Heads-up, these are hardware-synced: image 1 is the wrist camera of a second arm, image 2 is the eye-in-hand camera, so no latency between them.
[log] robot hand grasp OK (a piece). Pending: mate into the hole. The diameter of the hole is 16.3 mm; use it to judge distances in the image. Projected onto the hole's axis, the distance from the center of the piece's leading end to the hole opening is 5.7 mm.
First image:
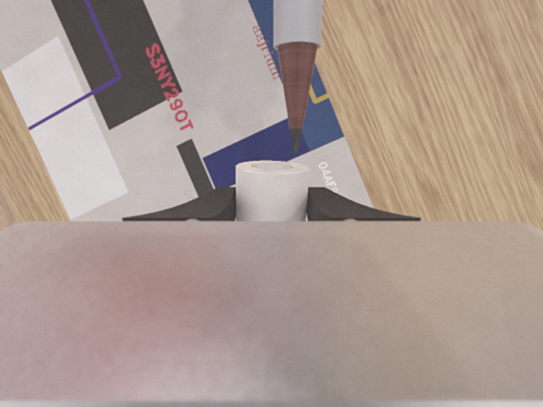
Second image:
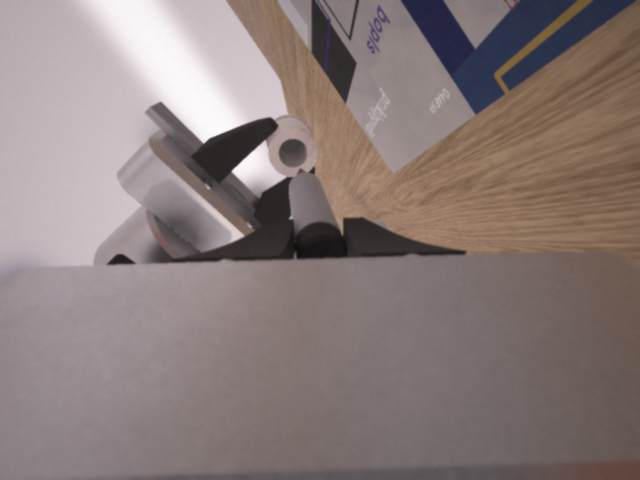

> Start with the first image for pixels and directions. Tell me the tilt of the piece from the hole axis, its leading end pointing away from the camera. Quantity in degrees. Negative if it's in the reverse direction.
0

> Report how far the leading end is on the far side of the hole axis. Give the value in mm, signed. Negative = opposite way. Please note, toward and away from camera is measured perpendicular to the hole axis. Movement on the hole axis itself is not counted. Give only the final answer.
-1.8
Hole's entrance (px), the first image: [272, 166]
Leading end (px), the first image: [295, 152]
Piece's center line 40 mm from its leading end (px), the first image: [297, 30]
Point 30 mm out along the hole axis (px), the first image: [275, 81]
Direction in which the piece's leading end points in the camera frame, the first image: [0.01, 0.96, 0.28]
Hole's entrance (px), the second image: [293, 153]
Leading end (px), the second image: [300, 169]
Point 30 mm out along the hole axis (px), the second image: [297, 168]
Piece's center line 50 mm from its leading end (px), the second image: [308, 199]
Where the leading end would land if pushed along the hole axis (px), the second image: [299, 166]
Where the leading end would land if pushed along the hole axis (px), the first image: [294, 167]
